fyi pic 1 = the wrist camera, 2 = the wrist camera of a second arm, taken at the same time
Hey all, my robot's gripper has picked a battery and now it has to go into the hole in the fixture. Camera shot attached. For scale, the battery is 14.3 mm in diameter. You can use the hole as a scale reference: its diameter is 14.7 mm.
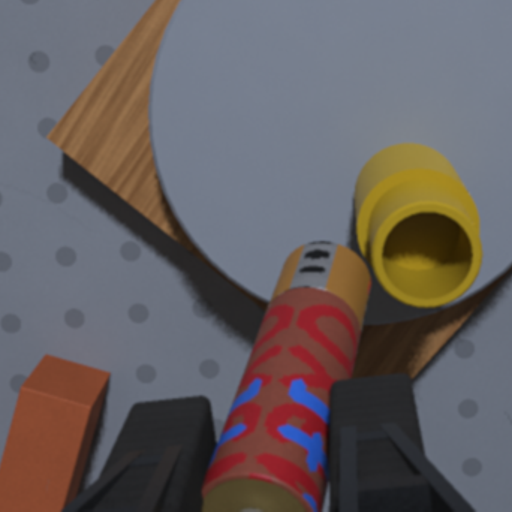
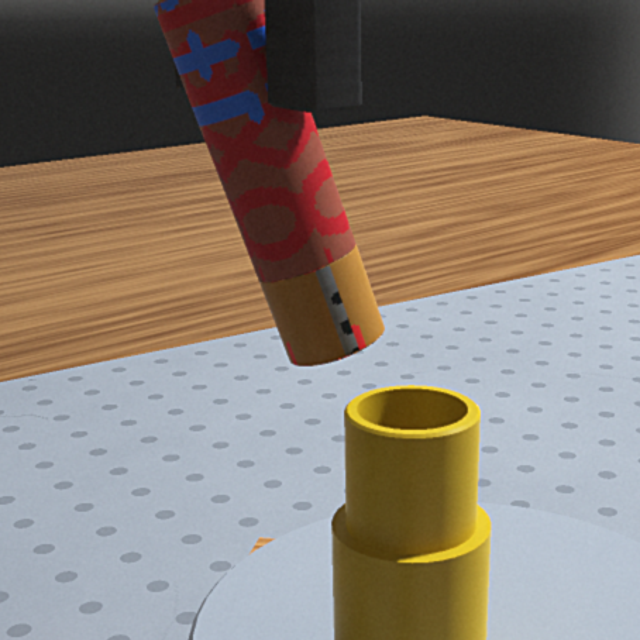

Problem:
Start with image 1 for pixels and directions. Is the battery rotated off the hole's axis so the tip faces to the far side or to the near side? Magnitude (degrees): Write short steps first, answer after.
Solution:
Tip at (326, 278)
30 mm back along its center line: (289, 405)
If it were straight, that would be at (324, 350)
The difference has a component of 53.8 px to the far side
At about 7.28 px/mm, that's 53.8 / 7.28 = 7.4 mm
Its tail end leans asin(7.4 / 30) = 14° that way, so its tip points to the near side
So: 14 degrees to the near side
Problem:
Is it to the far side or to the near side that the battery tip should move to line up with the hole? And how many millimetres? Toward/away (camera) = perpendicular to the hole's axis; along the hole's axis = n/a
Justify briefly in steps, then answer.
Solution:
Image 1: tip at (326, 278), hole at (427, 255)
Image 2: tip at (337, 345), hole at (412, 408)
Let g be the gap along the axis, d the offset away from image 1's camera, and s the offset to the right in image 1
s ≈ -16.5 mm
In image 1 it looks -1.4 mm out along the axis: 0.3 g + 0.94 d + 0.17 s = -1.4
In image 2 it looks 8.7 mm out along the axis: 0.93 g - 0.24 d - 0.29 s = 8.7
Solving: g = 4.2 mm, d = 0.1 mm
So: 0.1 mm to the near side
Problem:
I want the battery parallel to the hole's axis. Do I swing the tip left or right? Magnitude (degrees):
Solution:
11 degrees left
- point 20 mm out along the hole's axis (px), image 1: (440, 295)
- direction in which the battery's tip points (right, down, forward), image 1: [0.16, -0.44, 0.88]
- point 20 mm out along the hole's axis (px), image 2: (413, 259)
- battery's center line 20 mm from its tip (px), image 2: (289, 212)
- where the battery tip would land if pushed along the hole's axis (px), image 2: (338, 374)
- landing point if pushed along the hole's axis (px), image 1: (326, 270)
